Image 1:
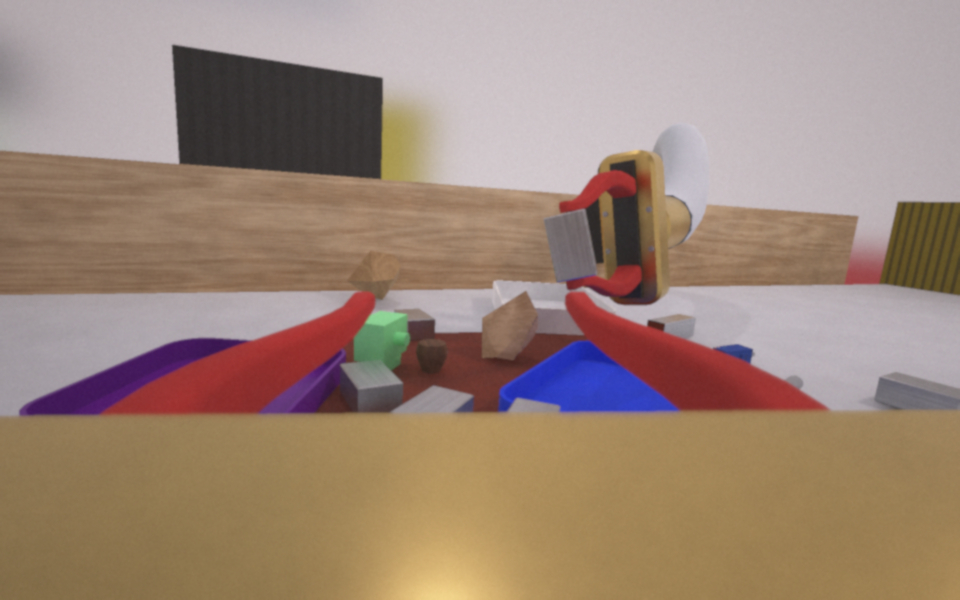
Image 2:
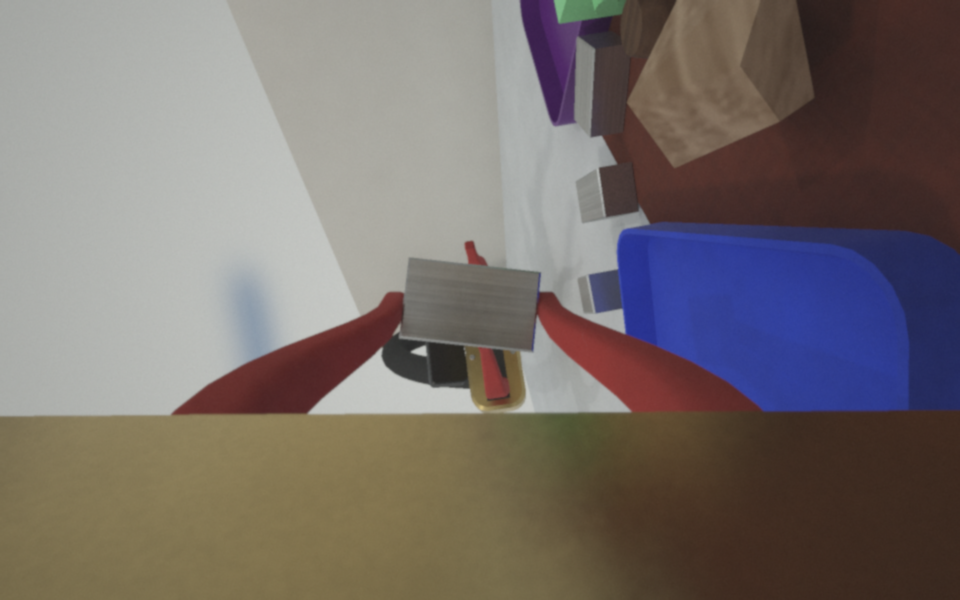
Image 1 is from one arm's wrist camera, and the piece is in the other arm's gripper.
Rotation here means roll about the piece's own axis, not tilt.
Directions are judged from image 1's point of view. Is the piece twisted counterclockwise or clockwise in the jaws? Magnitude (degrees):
6° counterclockwise

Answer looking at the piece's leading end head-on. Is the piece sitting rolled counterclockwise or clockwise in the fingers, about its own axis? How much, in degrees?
6° counterclockwise

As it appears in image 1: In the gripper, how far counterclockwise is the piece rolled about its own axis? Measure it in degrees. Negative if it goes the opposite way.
6

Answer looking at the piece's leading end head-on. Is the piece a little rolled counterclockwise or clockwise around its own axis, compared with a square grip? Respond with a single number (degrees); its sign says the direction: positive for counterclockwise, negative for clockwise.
6
